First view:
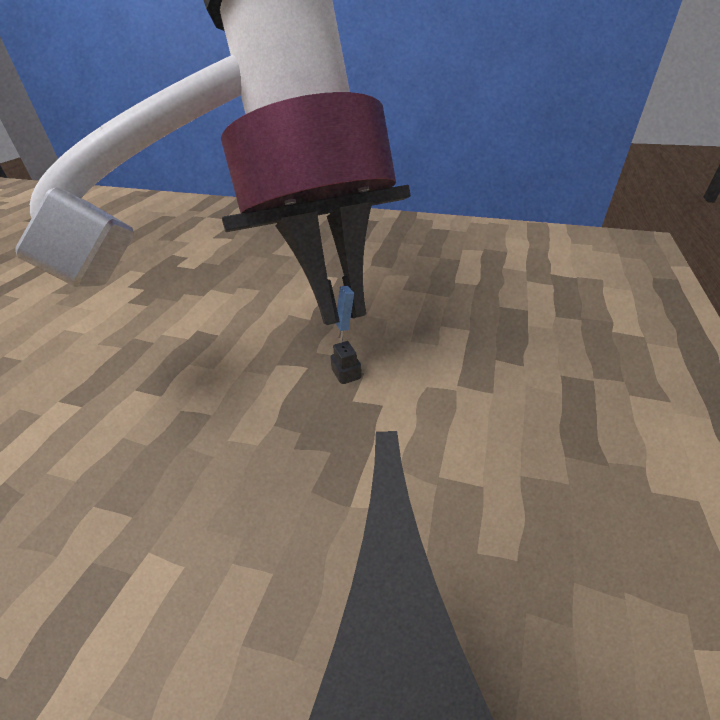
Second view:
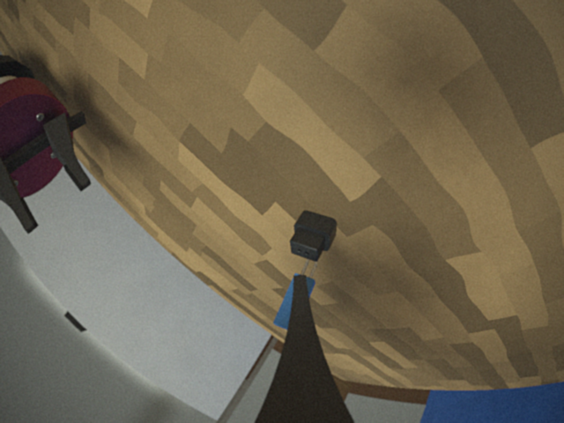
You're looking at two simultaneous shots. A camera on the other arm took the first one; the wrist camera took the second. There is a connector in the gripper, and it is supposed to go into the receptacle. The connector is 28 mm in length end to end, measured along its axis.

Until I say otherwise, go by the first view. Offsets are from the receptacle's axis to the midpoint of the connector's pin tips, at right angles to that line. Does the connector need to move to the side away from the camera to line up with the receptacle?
No

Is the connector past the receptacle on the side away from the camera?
Yes

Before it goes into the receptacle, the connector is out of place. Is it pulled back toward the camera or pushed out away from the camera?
Pushed out

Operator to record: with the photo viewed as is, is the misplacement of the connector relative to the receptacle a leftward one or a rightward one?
Leftward

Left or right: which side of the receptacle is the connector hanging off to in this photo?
left

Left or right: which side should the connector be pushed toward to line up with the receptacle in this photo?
right

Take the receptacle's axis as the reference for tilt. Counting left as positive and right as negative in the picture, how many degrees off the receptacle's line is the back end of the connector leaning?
-11°

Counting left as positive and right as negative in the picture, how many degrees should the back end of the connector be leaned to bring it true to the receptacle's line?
11°

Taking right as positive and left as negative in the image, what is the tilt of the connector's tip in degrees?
-11°

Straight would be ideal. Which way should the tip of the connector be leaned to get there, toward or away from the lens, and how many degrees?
Away from the lens, 7°

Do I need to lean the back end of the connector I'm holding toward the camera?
Yes.

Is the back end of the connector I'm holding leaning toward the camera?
No.
